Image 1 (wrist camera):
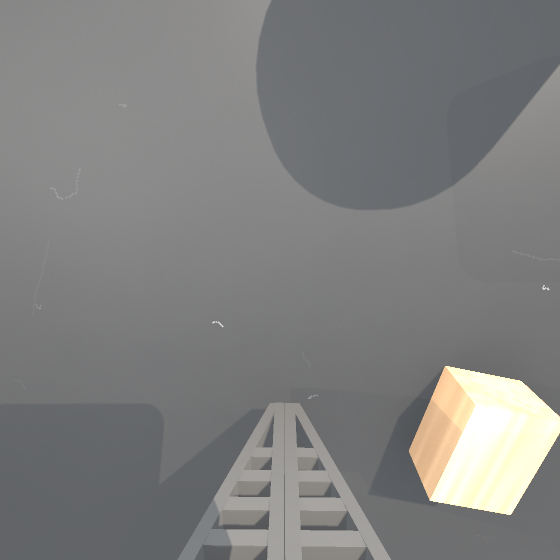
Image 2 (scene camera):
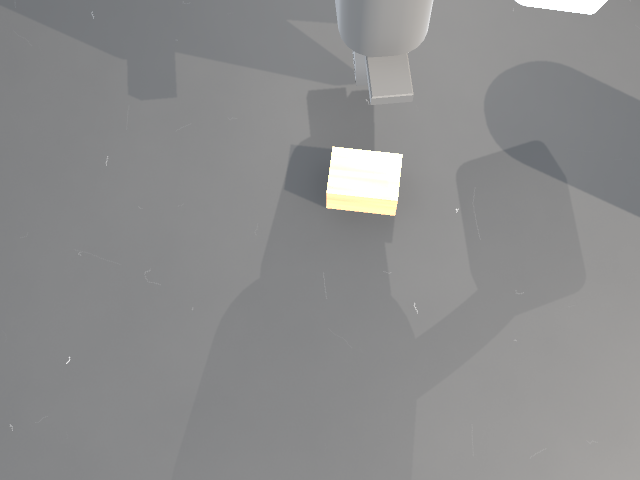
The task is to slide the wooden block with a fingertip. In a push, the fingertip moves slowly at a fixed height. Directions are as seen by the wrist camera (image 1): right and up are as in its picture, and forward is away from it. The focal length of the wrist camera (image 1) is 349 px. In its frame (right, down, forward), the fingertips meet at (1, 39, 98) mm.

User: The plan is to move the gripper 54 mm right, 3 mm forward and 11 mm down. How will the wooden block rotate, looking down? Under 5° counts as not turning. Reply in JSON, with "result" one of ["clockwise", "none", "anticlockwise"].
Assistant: {"result": "anticlockwise"}

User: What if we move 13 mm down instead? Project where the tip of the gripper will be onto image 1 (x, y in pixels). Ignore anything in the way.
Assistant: (284, 463)
